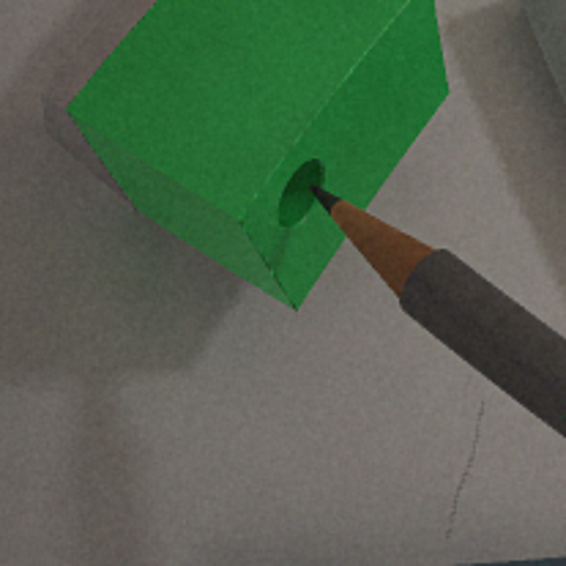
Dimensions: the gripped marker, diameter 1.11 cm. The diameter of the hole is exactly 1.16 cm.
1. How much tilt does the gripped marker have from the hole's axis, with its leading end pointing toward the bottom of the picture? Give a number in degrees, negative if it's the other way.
-8.7

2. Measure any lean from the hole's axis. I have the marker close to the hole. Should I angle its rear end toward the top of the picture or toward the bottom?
Top

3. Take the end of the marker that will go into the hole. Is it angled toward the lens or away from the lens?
Away from the lens

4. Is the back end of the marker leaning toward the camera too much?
Yes
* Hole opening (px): [301, 195]
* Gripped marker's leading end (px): [311, 186]
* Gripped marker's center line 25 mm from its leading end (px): [420, 276]
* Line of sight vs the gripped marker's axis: 55.3°
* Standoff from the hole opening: 1.0 mm
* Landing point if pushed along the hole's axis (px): [307, 184]
